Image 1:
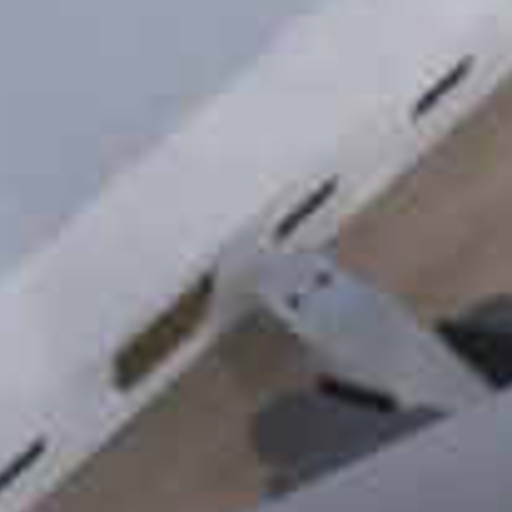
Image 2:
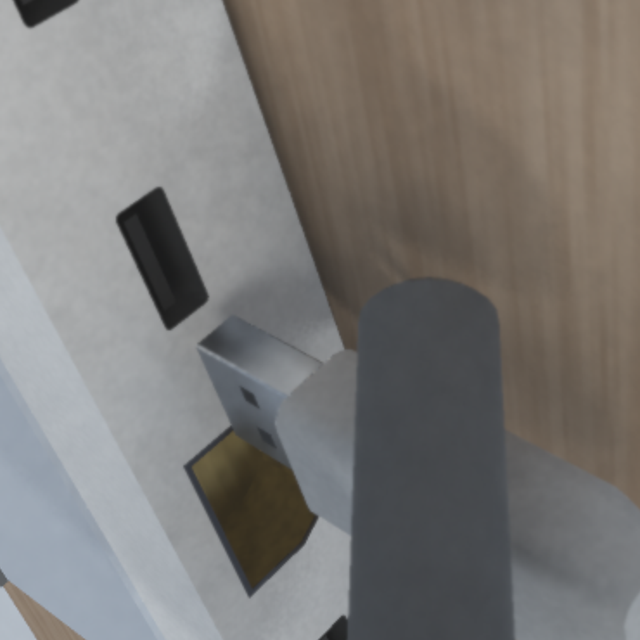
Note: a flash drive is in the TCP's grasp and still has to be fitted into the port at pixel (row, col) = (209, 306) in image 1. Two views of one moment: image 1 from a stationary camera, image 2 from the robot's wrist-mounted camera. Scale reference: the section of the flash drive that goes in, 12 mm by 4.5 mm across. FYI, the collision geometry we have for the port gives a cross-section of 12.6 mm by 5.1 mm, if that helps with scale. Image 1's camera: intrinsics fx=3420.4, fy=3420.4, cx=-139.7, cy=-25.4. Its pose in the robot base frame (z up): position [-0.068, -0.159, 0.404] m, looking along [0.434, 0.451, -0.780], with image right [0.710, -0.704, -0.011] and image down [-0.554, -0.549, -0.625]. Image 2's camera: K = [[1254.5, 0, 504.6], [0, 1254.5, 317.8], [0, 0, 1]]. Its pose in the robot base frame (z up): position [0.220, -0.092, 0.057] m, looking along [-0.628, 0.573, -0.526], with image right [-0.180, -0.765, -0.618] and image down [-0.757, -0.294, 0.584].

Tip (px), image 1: (277,273)
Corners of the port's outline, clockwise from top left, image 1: (277,225), (337,171), (334,193), (274,246)
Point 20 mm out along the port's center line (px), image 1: (419,295)
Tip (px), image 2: (233,375)
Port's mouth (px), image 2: (164,260)
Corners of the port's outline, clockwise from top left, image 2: (113,216), (161,183), (210,299), (167,333)
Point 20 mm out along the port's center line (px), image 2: (324,330)
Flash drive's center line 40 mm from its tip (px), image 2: (601,586)
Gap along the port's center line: 4.4 mm
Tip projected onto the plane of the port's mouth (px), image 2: (202,360)
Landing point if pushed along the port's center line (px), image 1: (253,253)
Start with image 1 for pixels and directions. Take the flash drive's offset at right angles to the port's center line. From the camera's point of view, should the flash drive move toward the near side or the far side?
Toward the far side.
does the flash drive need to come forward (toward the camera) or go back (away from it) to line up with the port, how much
back, 6.1 mm
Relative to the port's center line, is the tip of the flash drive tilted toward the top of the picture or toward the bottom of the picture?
Up
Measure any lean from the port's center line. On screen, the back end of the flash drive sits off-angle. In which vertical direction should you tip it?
Up
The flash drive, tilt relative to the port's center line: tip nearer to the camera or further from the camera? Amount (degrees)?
Further, 2°
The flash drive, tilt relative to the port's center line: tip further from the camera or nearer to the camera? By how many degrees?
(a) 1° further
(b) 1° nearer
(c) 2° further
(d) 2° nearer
c
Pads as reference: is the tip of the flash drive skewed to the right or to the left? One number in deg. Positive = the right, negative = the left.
-14
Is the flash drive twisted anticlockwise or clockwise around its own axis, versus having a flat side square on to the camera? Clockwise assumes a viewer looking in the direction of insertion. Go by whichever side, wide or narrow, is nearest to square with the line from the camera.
Clockwise
